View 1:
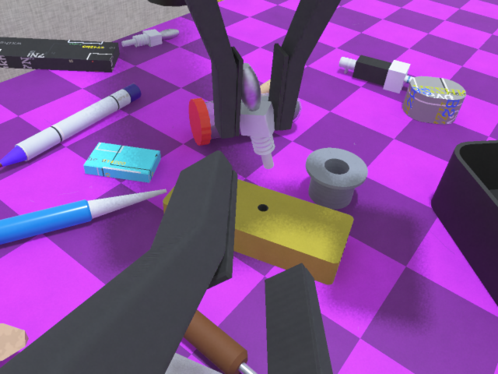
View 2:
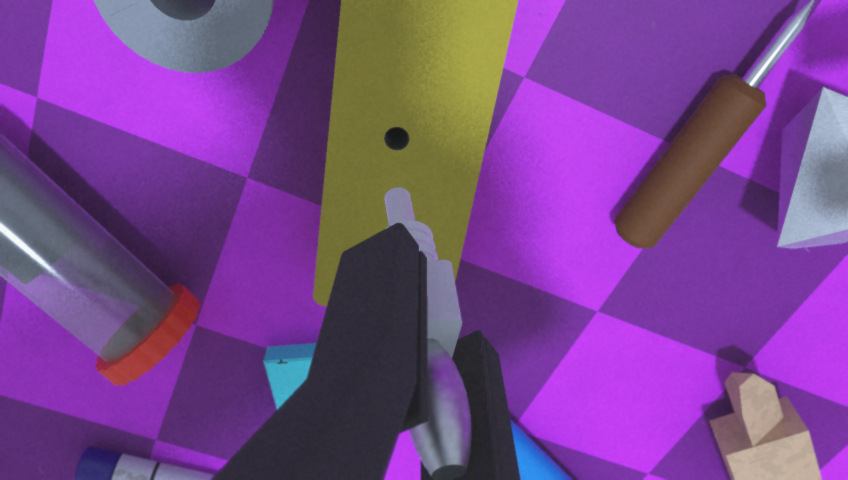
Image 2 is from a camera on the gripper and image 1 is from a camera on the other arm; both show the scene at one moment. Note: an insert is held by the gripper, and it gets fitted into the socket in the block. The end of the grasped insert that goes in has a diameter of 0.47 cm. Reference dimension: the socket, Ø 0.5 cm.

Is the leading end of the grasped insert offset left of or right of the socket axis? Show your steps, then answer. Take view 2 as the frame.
Tip at (397, 196), socket at (396, 138)
Gap along the axis ≈ 28.4 mm
Pushed straight in, it lands at (401, 136)
Its miss has a component of 4.5 px right
Scale that way ≈ 4.59 px/mm
Offset = 4.5 / 4.59 = 1.0 mm
Final answer: Right
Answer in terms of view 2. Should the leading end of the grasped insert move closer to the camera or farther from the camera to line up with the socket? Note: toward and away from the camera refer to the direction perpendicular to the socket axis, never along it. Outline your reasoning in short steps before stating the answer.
View 2: tip at (397, 196), socket at (396, 138)
View 1: tip at (268, 165), socket at (263, 207)
Let g be the gap along the axis, d the offset away from view 2's camera, and s the offset to the right in view 2
s ≈ 1.0 mm
In view 2 it looks 10.4 mm out along the axis: 0.39 g + 0.92 d - 0.01 s = 10.4
In view 1 it looks 19.7 mm out along the axis: 0.72 g + 0.15 d - 0.68 s = 19.7
Solving: g = 28.5 mm, d = -0.8 mm
Final answer: Farther
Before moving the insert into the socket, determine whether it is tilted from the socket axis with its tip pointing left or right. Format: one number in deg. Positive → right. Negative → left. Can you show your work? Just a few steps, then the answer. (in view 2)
Tip at (397, 196)
50 mm back along its center line: (444, 447)
If it were straight, that would be at (383, 390)
The difference has a component of 68.9 px right
At about 7.93 px/mm, that's 68.9 / 7.93 = 8.7 mm
Its back end leans asin(8.7 / 50) = 10° that way, so its tip points left
Final answer: -10
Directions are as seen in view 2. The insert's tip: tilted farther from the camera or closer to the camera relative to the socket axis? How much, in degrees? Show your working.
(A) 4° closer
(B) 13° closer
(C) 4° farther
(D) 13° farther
Tip at (397, 196)
50 mm back along its center line: (444, 447)
If it were straight, that would be at (383, 390)
The difference has a component of 66.3 px farther from the camera
At about 5.73 px/mm, that's 66.3 / 5.73 = 11.6 mm
Its back end leans asin(11.6 / 50) = 13° that way, so its tip points closer to the camera
Final answer: B
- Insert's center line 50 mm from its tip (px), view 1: (245, 74)
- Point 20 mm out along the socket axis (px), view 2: (393, 179)
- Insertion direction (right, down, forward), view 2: [0.00, -0.52, 0.86]
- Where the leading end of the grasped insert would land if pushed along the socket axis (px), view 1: (263, 209)
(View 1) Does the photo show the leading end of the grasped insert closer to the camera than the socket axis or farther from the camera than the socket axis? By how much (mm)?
Closer, 1.1 mm
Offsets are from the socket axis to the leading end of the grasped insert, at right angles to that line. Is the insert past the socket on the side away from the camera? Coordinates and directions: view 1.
No
